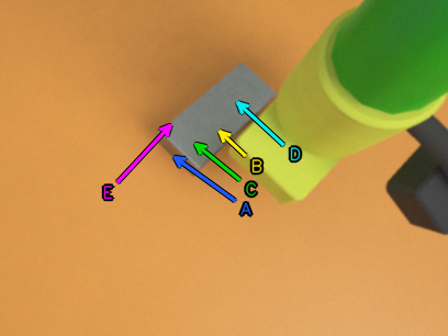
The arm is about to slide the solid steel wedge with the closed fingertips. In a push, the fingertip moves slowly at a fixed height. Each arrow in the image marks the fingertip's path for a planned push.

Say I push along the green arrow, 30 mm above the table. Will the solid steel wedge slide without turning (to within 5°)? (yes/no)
no
